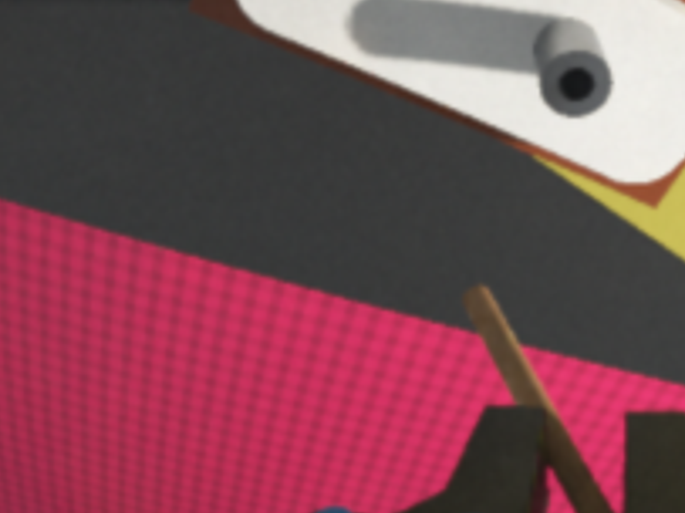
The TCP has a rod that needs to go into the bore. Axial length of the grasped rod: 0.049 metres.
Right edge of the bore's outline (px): [595, 83]
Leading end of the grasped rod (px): [475, 296]
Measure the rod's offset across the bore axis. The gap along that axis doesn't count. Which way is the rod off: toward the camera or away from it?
Away from the camera, 30.9 mm.
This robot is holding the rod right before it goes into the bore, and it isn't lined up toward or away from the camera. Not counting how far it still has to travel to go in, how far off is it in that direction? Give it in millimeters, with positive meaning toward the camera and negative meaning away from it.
-30.9 mm
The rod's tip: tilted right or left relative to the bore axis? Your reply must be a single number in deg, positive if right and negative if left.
-19
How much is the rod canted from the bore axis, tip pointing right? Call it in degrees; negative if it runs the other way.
-19
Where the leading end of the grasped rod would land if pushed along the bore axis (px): [475, 263]
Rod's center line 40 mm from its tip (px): [583, 493]
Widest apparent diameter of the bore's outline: 38 px
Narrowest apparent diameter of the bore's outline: 34 px
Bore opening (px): [576, 84]
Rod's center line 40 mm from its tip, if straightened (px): [481, 494]
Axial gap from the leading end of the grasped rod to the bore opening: 9.2 mm
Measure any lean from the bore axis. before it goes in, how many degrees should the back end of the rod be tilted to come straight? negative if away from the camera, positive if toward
+8°
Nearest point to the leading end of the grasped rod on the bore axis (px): [582, 110]
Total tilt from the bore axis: 20°
